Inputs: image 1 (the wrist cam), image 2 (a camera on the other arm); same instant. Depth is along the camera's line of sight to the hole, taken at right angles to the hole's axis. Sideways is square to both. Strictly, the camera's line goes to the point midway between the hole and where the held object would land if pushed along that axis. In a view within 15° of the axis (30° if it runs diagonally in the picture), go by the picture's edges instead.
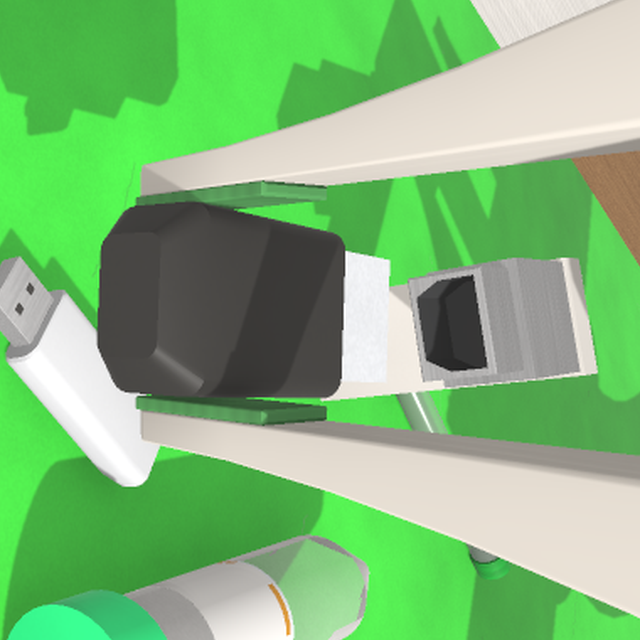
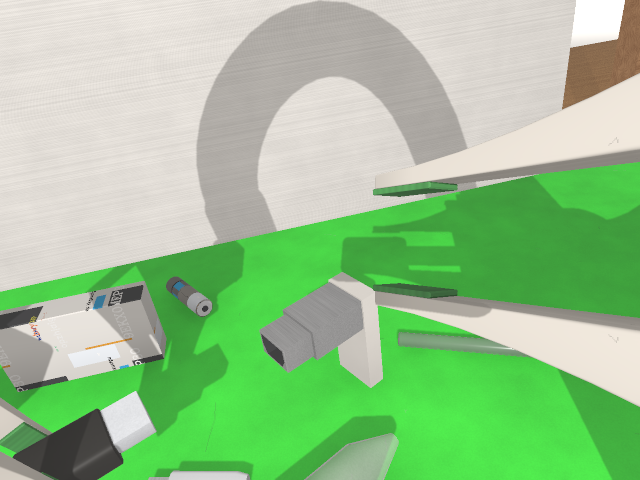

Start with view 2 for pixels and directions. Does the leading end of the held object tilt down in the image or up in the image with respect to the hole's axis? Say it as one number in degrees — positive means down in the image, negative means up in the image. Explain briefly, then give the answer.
Leading end at (147, 413)
30 mm back along its center line: (76, 454)
If it were straight, that would be at (76, 456)
The difference has a component of 1.6 px up in the image
At about 2.5 px/mm, that's 1.6 / 2.5 = 0.6 mm
Its tail end leans asin(0.6 / 30) = 1° that way, so its leading end points down in the image
=> +1
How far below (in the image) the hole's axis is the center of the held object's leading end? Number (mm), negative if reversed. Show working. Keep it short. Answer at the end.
Leading end at (147, 413), hole at (273, 351)
Gap along the axis ≈ 64.5 mm
Pushed straight in, it lands at (269, 338)
Its miss has a component of 13.1 px up in the image
Scale that way ≈ 2.0 px/mm
Offset = 13.1 / 2.0 = 6.6 mm
=> -6.6
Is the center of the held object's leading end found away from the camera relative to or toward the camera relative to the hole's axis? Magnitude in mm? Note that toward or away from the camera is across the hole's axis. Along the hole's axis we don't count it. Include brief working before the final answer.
View 2: leading end at (147, 413), hole at (273, 351)
View 1: leading end at (352, 320), hole at (450, 325)
Let g be the gap along the axis, d the offset away from view 2's camera, and s the offset downward in view 2
s ≈ -6.6 mm
In view 2 it looks 59.3 mm out along the axis: 0.95 g + 0.32 d = 59.3
In view 1 it looks -1.2 mm across the axis (down is positive): -0.64 d + 0.77 s = -1.2
Solving: g = 64.5 mm, d = -6.1 mm
=> toward, 6.1 mm
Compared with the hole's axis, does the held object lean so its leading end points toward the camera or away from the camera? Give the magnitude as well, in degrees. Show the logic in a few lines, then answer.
If it were straight, the held object would be seen about 86° from end-on
It's seen about 91° from end-on
Its tail end leans 91 - 86 = 5° away from the camera, so its leading end points toward the camera
=> toward, 5°
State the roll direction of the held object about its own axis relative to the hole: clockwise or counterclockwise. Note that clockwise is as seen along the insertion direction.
clockwise
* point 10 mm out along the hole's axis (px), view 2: (256, 361)
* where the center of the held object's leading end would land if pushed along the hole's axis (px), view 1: (494, 317)
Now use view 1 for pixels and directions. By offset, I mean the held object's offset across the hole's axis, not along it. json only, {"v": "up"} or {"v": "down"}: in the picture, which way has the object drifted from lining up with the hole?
{"v": "up"}
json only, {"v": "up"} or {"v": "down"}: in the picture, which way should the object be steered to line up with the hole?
{"v": "down"}
